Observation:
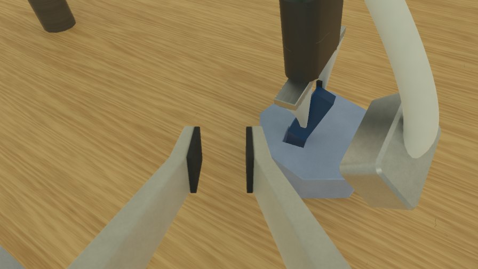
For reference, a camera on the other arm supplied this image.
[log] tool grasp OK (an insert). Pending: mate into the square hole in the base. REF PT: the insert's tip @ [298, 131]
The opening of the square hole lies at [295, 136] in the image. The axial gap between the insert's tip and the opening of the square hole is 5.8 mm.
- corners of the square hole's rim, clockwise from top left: [288, 126], [308, 132], [303, 147], [282, 141]
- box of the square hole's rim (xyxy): [282, 126, 308, 147]
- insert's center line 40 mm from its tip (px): [322, 99]
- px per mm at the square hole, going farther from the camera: 0.8
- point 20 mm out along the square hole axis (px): [298, 122]
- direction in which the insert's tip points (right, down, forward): [-0.39, 0.69, 0.61]
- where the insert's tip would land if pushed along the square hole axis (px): [297, 135]
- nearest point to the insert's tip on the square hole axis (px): [296, 132]
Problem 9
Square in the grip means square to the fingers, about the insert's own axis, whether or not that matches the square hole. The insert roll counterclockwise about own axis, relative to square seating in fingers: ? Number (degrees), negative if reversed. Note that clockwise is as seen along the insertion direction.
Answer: +0.4
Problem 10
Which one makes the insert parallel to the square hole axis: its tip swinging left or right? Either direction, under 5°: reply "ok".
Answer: right
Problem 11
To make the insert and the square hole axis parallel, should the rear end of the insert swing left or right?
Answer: left
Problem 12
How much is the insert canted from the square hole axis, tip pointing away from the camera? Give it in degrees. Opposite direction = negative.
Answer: -14.7
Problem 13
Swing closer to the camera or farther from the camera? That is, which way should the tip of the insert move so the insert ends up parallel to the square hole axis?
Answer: farther
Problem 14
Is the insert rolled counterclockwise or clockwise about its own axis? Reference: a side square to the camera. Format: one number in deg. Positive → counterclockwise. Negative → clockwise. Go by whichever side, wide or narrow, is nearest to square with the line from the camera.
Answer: +5.4
